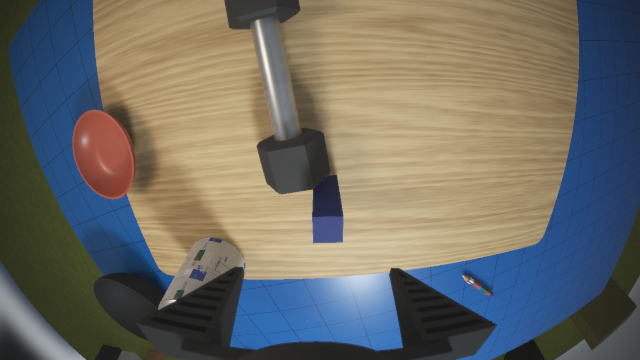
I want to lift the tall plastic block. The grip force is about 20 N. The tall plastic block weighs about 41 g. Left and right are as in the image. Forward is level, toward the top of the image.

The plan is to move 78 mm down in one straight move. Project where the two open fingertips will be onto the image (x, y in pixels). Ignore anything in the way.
[266, 204] and [368, 204]

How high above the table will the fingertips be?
59 mm

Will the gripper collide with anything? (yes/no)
no

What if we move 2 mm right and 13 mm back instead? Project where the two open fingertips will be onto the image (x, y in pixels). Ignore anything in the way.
[250, 285] and [388, 286]

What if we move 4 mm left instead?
[237, 270] and [382, 272]
